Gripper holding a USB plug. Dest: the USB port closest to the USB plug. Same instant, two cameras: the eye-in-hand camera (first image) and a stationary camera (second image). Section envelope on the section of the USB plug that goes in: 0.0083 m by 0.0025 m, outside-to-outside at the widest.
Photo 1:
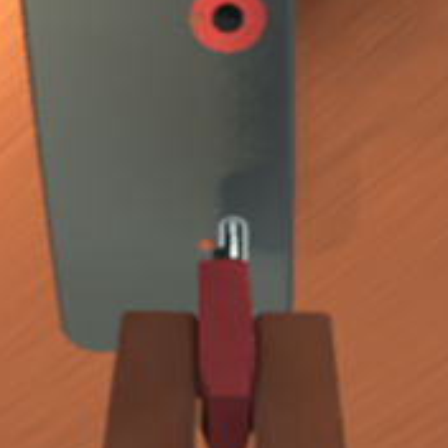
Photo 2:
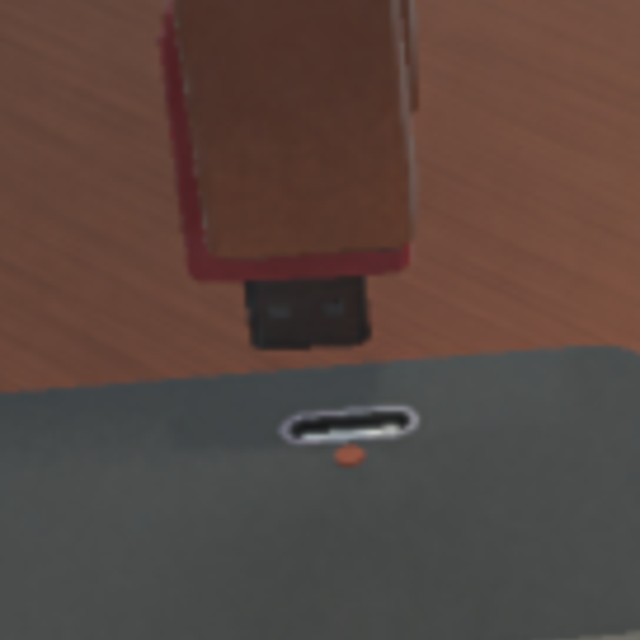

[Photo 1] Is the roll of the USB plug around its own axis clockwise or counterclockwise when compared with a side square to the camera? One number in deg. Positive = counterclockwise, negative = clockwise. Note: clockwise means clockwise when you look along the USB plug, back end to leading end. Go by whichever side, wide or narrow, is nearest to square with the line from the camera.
-2

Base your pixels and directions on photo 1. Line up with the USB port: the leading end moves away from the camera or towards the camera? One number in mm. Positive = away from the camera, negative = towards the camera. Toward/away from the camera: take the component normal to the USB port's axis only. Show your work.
Photo 1: leading end at (221, 268), USB port at (233, 242)
Photo 2: leading end at (311, 341), USB port at (349, 425)
Let g be the gap along the axis, d the offset away from photo 1's camera, and s the offset to the right in photo 1
s ≈ -1.8 mm
In photo 1 it looks 3.6 mm out along the axis: 0.59 g + 0.81 d + 0.01 s = 3.6
In photo 2 it looks 6.2 mm out along the axis: 0.83 g - 0.05 d + 0.56 s = 6.2
Solving: g = 8.6 mm, d = -1.8 mm
=> +1.8
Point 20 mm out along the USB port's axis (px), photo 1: (233, 329)
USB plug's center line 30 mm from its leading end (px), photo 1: (227, 418)
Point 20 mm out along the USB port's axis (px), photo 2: (322, 188)
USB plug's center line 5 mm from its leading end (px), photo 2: (304, 280)
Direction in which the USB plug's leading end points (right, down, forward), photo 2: [-0.04, 0.86, 0.51]
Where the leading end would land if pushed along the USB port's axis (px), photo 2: (323, 440)
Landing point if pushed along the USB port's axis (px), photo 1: (222, 233)
